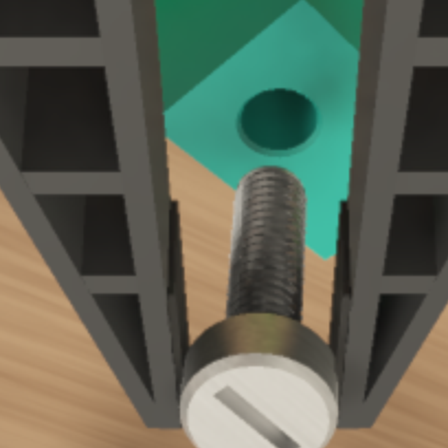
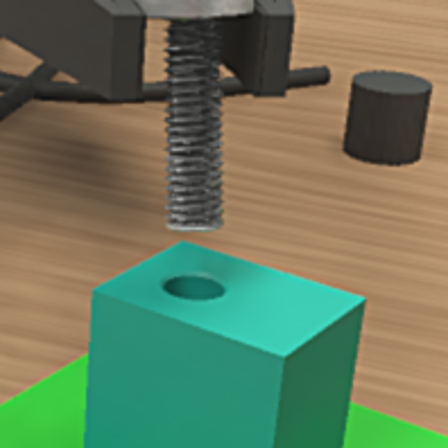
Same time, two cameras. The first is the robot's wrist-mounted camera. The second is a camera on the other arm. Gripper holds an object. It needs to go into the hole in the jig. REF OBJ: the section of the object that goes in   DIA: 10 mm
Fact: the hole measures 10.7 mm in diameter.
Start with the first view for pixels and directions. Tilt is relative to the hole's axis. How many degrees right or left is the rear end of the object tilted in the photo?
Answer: 2° left.

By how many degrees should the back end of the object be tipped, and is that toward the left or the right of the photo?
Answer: 2°, toward the right.

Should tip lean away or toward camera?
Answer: toward

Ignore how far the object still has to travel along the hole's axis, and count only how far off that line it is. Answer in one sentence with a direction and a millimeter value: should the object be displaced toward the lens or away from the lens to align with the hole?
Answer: It should be displaced 1.1 mm toward the lens.

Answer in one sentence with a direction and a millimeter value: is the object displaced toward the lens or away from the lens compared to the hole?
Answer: It is displaced 1.1 mm away from the lens.

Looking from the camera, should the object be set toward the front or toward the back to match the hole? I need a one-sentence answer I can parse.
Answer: It should be set toward the front.

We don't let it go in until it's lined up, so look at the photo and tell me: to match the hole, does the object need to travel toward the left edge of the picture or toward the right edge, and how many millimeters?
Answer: Toward the right edge, 1.2 mm
